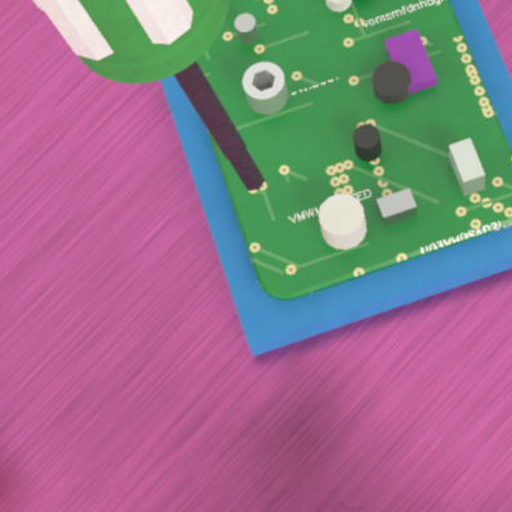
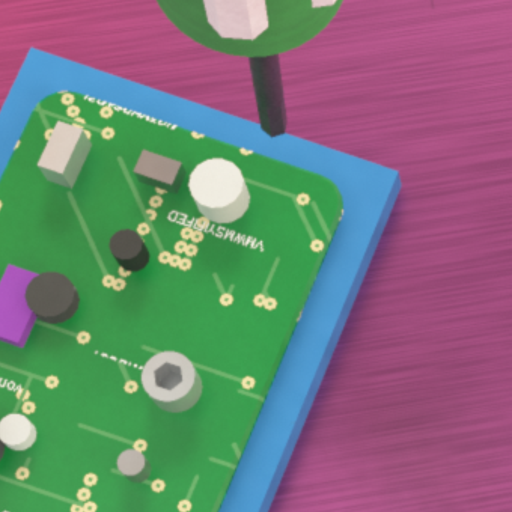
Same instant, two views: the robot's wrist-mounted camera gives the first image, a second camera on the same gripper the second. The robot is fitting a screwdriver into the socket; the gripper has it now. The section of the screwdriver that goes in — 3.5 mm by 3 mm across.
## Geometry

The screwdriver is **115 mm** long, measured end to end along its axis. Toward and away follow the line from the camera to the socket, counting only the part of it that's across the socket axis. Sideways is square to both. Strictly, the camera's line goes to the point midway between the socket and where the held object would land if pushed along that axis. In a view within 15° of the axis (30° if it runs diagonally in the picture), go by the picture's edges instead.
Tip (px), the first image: (254, 181)
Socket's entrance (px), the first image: (263, 80)
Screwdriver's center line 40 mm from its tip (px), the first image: (165, 36)
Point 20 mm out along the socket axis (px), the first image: (245, 14)
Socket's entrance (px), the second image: (168, 376)
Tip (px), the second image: (274, 125)
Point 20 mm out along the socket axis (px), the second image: (134, 326)
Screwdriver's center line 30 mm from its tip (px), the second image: (259, 28)
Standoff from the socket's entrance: 23.5 mm
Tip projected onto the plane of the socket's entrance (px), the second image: (300, 200)
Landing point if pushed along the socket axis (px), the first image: (275, 247)

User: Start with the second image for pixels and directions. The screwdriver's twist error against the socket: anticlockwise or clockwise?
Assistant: The twist error is clockwise.

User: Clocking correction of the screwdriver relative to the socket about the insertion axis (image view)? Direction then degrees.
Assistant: CCW 19.3 deg

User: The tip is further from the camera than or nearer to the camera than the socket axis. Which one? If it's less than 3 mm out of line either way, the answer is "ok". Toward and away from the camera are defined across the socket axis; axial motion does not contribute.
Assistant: Further

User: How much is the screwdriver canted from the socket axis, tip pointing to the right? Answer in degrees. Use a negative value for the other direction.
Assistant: -3.0

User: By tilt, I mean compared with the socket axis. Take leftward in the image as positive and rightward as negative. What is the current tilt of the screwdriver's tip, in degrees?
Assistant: 3.0°

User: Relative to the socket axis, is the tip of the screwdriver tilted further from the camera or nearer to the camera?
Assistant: Further

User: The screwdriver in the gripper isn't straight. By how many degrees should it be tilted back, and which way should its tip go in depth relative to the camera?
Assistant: 7.0°, tip toward the camera

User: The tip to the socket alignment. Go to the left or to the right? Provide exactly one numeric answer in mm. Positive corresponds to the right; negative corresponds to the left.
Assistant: -26.9

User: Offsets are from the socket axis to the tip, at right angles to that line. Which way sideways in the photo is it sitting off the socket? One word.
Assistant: right
